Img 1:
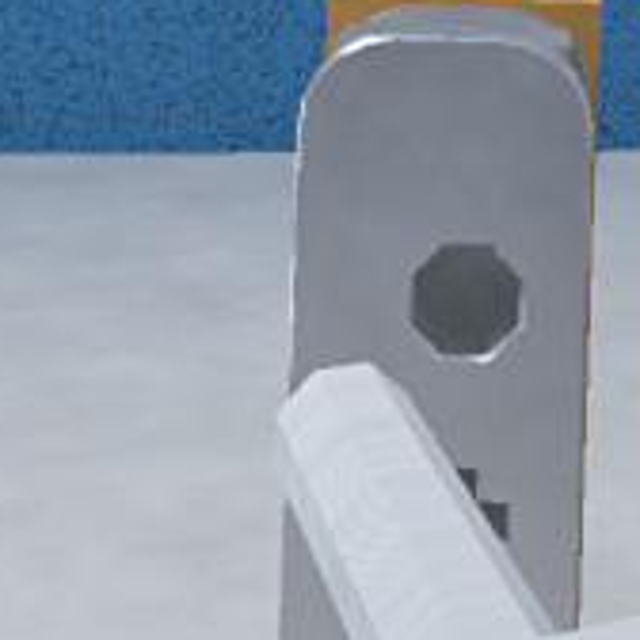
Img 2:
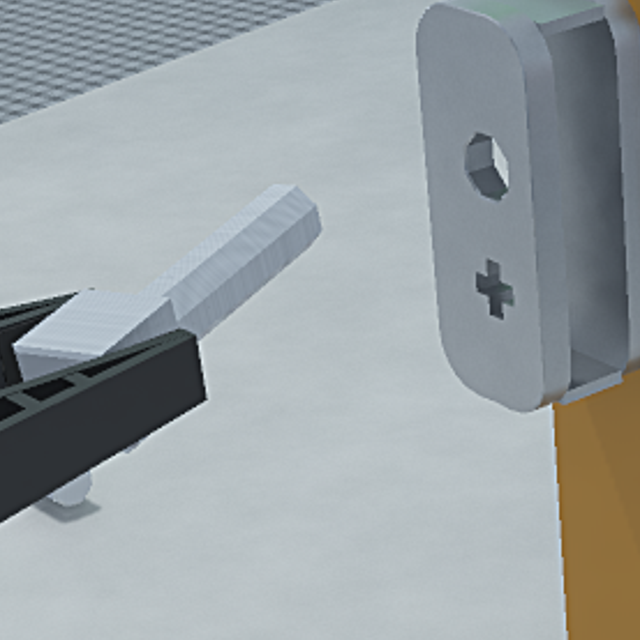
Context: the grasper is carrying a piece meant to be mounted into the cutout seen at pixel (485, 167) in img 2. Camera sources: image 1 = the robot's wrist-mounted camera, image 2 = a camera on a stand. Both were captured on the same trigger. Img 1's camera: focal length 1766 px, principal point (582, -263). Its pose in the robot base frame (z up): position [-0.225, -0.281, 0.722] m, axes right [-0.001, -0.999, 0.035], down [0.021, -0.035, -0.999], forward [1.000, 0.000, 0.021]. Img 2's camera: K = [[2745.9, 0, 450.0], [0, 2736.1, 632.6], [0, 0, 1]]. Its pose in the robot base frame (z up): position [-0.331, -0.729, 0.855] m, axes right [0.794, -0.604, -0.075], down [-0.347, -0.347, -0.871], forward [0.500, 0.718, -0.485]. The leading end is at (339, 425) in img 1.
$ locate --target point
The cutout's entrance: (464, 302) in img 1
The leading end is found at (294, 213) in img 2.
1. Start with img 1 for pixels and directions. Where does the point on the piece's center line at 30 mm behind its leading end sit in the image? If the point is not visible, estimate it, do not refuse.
(419, 577)

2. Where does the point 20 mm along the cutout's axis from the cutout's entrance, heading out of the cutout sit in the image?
(453, 351)

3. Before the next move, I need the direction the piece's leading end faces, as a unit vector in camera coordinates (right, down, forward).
[-0.38, -0.10, 0.92]

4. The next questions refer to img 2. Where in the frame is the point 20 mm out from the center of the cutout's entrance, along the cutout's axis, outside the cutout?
(412, 192)

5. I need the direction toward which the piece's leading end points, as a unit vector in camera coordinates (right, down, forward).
[0.49, -0.55, 0.68]

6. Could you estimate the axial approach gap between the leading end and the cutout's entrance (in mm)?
44 mm

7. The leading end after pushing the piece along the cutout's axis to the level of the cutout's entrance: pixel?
(456, 160)

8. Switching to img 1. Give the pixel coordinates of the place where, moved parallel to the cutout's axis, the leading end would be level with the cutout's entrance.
(384, 304)

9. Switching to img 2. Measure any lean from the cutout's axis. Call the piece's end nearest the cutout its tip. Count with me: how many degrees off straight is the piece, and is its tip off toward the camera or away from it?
18 degrees, away from the camera.

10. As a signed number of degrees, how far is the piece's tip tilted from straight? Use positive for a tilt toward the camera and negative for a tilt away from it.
-18°

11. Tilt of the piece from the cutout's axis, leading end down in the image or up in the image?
Up

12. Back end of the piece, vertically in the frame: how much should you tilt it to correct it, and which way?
15°, up

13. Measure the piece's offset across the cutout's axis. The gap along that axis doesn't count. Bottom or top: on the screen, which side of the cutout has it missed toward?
top

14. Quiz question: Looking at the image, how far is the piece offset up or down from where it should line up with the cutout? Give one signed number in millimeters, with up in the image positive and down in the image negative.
+4 mm

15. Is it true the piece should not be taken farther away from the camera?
Yes

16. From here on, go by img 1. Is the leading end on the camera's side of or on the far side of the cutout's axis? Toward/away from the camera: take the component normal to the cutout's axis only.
Far side

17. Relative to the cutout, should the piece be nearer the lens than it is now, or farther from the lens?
Nearer
